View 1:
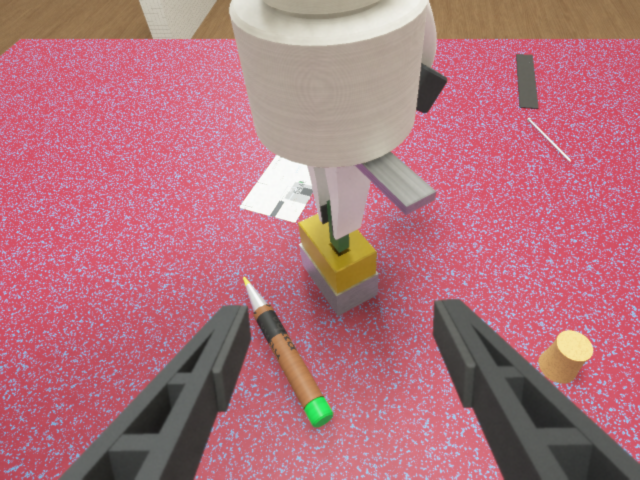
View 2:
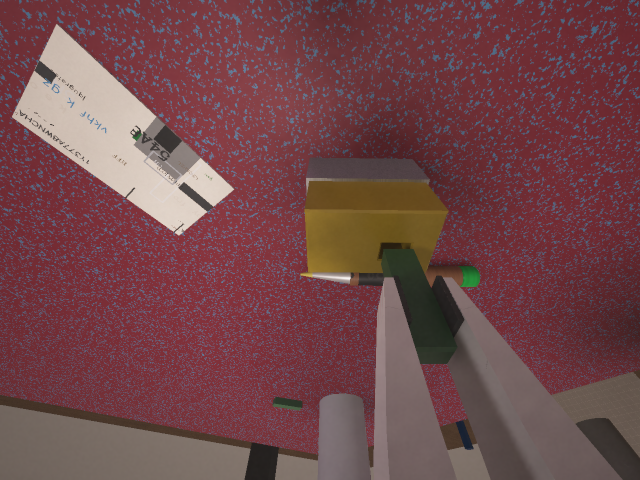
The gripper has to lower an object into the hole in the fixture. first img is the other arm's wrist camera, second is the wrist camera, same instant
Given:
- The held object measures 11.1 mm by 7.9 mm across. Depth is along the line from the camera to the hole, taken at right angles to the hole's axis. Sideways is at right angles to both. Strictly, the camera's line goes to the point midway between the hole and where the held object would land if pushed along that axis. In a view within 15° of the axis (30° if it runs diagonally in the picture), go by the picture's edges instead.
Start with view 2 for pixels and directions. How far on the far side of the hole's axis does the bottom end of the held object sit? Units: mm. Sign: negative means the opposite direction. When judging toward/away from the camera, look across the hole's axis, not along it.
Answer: -0.2
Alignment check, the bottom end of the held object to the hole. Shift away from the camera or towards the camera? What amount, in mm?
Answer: Away, 0.2 mm
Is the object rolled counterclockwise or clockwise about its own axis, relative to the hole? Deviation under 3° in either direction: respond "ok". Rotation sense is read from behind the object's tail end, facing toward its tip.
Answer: ok
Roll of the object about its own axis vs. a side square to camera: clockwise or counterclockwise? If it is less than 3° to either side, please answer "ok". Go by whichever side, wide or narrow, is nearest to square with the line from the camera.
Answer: Clockwise
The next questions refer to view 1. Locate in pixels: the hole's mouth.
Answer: (339, 247)
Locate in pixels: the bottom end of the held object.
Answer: (339, 245)
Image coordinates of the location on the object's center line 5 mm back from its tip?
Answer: (339, 240)
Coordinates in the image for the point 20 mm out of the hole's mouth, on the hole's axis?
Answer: (338, 227)
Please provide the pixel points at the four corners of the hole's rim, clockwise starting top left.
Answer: (329, 244), (340, 238), (349, 250), (338, 256)
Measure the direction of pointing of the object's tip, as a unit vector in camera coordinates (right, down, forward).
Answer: [0.07, 0.64, 0.77]
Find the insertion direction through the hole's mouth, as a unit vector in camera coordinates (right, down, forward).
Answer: [0.07, 0.64, 0.77]
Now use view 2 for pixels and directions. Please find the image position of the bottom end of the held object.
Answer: (396, 255)
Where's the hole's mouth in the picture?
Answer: (394, 252)
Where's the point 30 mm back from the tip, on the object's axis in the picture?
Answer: (420, 326)
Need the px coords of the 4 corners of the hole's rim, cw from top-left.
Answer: (381, 243), (411, 244), (407, 260), (378, 259)
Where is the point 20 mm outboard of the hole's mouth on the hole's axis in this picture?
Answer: (408, 292)
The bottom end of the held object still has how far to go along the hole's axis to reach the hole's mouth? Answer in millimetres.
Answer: 2.2 mm
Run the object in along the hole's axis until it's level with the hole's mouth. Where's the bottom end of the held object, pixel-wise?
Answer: (395, 251)
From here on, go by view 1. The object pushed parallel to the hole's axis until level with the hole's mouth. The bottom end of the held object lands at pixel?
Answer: (339, 247)
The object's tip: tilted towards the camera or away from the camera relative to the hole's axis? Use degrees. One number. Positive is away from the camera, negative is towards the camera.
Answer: 0.0
